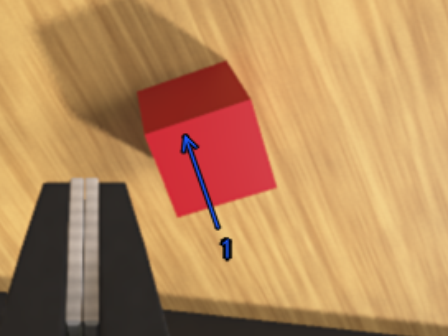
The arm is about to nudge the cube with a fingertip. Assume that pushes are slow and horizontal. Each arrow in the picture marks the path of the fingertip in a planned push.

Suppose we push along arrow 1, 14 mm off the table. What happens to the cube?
It slides, and turns clockwise by about 25° (seen from above).
